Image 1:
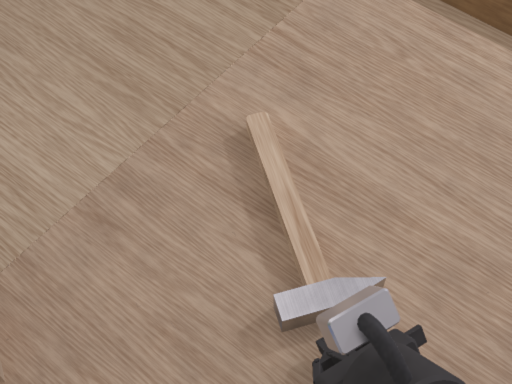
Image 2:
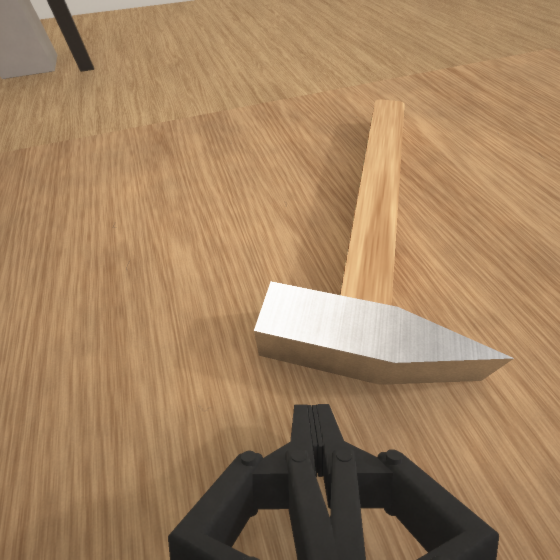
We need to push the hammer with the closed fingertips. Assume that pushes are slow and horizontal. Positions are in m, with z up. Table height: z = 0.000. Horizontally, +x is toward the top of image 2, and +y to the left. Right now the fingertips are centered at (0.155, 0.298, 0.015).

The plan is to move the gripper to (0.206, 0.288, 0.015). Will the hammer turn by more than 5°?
Yes.

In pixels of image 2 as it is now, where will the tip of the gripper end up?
(327, 310)

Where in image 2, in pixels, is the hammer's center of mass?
(355, 313)
